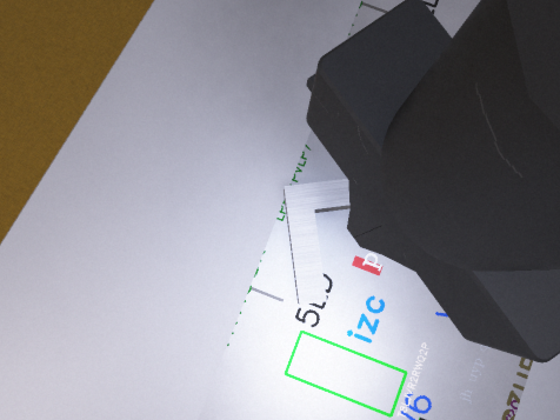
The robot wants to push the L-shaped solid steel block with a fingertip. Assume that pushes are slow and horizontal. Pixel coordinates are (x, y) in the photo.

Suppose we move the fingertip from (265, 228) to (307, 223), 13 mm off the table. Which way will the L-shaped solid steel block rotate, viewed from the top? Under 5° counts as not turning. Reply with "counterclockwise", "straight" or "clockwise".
straight
